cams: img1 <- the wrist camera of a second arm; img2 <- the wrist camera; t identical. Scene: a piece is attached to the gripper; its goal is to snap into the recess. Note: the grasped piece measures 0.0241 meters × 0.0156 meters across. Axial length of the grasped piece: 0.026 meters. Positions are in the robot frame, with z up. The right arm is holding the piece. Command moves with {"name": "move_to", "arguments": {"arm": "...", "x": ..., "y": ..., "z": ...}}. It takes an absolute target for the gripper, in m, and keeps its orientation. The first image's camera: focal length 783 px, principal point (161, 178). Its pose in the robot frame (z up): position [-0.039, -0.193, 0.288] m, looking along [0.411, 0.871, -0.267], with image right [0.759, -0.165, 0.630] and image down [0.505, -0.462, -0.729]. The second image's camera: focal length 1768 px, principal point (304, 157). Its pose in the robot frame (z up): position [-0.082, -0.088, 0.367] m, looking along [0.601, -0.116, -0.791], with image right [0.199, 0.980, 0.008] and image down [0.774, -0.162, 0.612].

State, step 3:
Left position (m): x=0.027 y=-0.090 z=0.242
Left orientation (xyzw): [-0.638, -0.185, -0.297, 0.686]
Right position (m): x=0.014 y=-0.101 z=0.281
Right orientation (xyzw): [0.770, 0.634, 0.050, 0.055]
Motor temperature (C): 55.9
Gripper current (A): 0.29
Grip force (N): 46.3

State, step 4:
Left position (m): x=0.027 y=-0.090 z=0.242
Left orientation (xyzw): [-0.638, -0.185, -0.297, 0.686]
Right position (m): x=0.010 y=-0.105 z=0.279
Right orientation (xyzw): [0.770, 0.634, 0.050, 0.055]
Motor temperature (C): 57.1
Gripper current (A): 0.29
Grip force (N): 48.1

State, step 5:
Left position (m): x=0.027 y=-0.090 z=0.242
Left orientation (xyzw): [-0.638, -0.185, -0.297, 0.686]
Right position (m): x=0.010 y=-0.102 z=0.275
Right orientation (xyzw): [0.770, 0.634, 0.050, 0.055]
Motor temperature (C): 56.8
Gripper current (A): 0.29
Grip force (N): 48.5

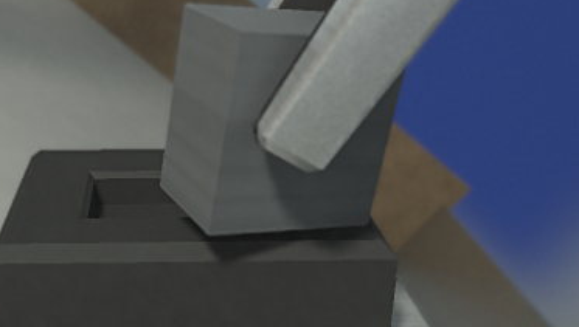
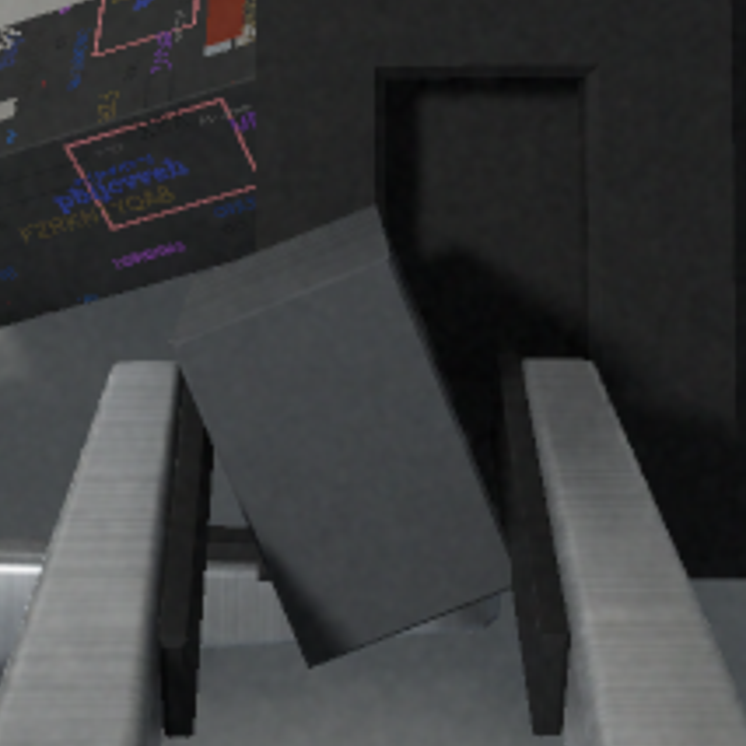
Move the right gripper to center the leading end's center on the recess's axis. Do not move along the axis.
{"name": "move_to", "arguments": {"arm": "right", "x": 0.003, "y": -0.088, "z": 0.268}}
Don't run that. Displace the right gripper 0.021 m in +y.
{"name": "move_to", "arguments": {"arm": "right", "x": 0.010, "y": -0.081, "z": 0.275}}
